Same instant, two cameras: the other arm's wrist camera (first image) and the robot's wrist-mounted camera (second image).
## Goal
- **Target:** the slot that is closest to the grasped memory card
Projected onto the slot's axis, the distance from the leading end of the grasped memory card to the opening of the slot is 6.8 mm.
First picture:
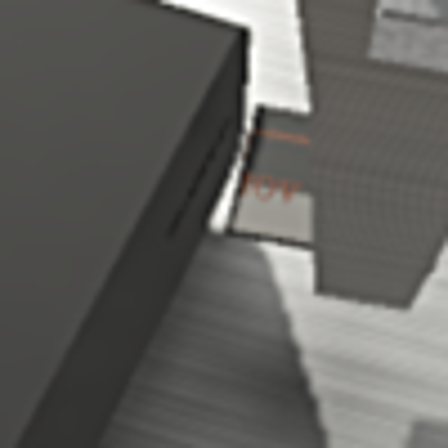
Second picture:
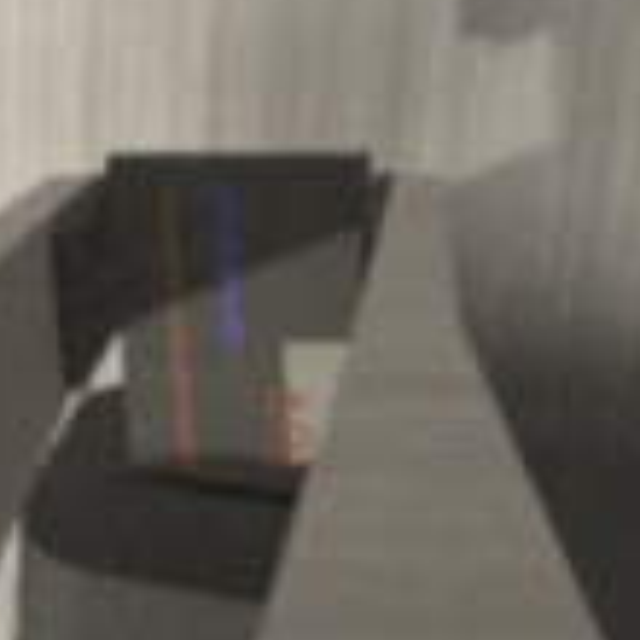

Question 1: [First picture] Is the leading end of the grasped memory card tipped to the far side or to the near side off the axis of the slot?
near side
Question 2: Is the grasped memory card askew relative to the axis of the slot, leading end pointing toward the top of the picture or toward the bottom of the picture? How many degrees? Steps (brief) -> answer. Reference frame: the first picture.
Leading end at (239, 166)
10 mm back along its center line: (303, 178)
If it were straight, that would be at (300, 187)
The difference has a component of 9.5 px toward the top of the picture
At about 6.55 px/mm, that's 9.5 / 6.55 = 1.5 mm
Its back end leans asin(1.5 / 10) = 9° that way, so its leading end points toward the bottom of the picture
Answer: down, 9 degrees
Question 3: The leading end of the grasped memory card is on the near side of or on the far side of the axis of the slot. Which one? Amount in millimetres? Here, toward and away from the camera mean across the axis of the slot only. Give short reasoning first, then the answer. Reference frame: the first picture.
The first picture: leading end at (239, 166), slot at (200, 175)
The second picture: leading end at (255, 472), slot at (247, 491)
Let g be the gap along the axis, d the offset away from the first picture's camera, and s the offset downward in the first picture
s ≈ -3.3 mm
In the first picture it looks 5.1 mm out along the axis: 0.98 g + 0.21 d = 5.1
In the second picture it looks 0.5 mm across the axis (right is positive): -0.49 d + 0.87 s = 0.5
Solving: g = 6.7 mm, d = -6.9 mm
Answer: near side, 6.9 mm
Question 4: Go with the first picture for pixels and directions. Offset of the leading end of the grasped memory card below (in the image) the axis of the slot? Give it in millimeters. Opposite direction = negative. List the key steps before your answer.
Leading end at (239, 166), slot at (200, 175)
Gap along the axis ≈ 6.8 mm
Pushed straight in, it lands at (198, 152)
Its miss has a component of 21.2 px toward the top of the picture
Scale that way ≈ 6.36 px/mm
Offset = 21.2 / 6.36 = 3.3 mm
Answer: -3.3
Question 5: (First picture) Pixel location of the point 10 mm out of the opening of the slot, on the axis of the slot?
(259, 196)
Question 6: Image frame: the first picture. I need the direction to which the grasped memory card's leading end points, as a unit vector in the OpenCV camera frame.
[-0.98, -0.17, 0.11]
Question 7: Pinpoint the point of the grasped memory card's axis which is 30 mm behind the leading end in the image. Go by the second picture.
(238, 174)
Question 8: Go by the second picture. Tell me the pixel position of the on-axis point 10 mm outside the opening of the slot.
(259, 406)
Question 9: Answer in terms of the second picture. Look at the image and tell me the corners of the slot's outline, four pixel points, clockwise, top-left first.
(134, 464), (365, 506), (364, 518), (129, 476)
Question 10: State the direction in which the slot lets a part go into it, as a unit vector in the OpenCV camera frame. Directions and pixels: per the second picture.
[-0.18, 0.92, 0.34]
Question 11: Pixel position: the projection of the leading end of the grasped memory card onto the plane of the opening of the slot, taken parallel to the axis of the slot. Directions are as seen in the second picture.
(247, 531)
